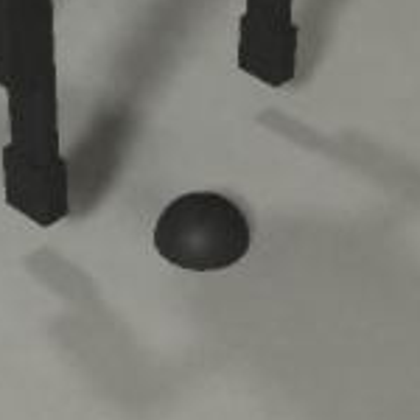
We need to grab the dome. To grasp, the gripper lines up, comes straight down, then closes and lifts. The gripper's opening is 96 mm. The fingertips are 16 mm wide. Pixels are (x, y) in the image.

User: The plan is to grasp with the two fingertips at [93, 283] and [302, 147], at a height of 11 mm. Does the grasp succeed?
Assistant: No.
